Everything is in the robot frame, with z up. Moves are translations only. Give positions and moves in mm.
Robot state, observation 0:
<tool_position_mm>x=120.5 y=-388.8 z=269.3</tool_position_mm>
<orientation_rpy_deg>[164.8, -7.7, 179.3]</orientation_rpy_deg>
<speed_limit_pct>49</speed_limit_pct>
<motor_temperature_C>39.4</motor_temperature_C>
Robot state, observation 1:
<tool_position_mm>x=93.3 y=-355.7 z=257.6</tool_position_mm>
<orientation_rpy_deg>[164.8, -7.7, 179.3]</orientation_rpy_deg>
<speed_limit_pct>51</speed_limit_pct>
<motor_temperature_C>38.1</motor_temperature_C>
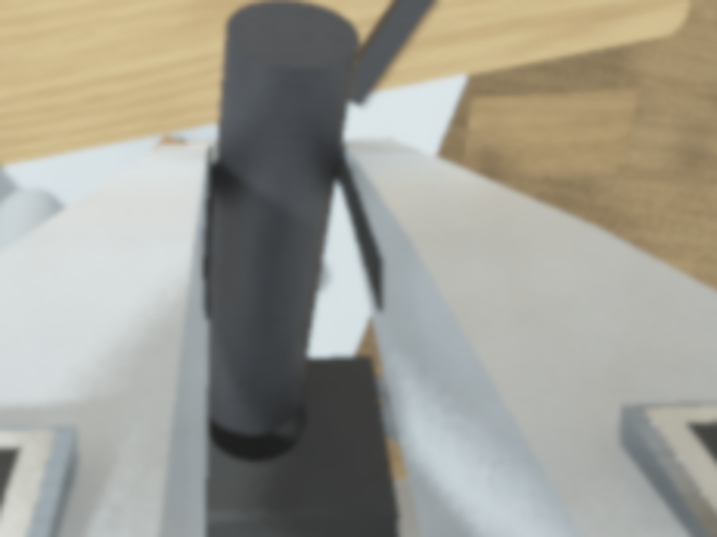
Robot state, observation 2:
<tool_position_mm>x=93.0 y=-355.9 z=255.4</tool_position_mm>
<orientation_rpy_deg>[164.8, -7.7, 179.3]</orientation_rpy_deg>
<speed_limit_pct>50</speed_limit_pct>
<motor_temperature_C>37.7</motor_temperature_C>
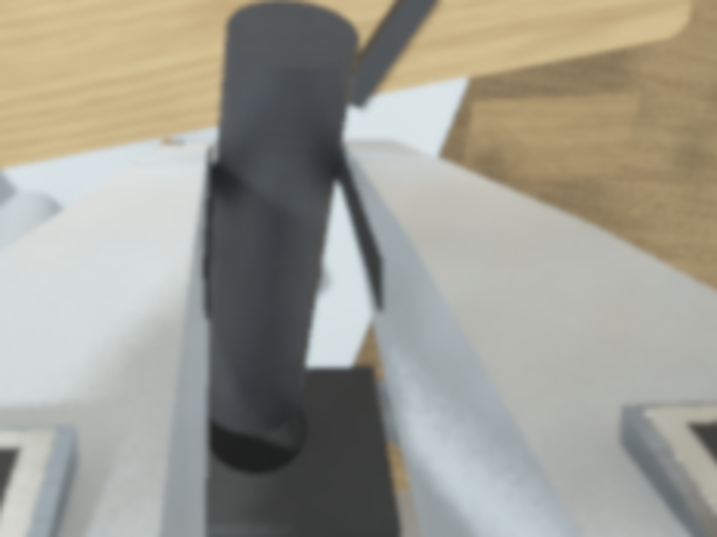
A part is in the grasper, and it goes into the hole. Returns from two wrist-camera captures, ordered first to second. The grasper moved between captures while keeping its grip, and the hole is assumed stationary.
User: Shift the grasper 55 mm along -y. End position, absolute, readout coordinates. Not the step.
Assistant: x=93.0 y=-410.9 z=255.4
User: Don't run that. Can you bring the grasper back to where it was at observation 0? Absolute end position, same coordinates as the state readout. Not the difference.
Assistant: x=120.5 y=-388.8 z=269.3
